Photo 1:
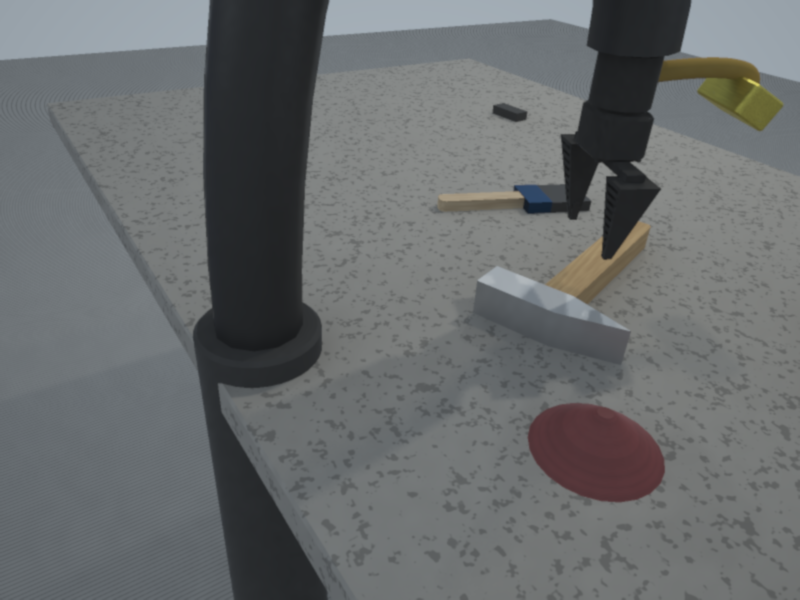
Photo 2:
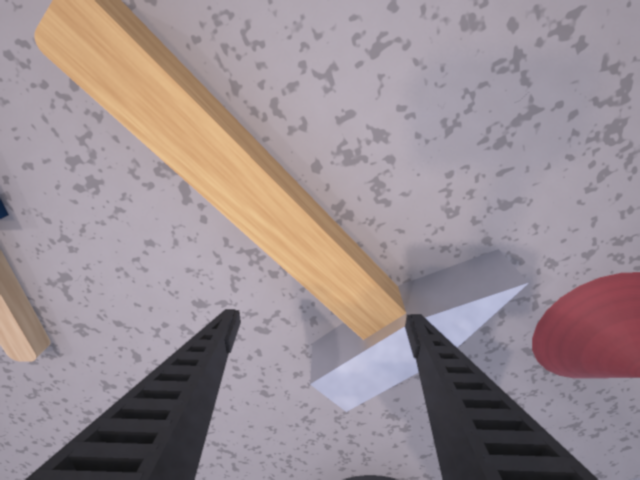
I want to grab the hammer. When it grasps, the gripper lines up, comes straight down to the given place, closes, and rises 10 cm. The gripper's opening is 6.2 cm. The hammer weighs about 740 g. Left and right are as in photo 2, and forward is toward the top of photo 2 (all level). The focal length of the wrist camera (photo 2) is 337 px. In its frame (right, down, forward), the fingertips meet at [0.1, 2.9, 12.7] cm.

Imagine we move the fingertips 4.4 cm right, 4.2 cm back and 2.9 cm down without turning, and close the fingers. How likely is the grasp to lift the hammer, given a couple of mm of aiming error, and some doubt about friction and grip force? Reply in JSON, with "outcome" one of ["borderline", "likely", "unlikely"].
{"outcome": "borderline"}
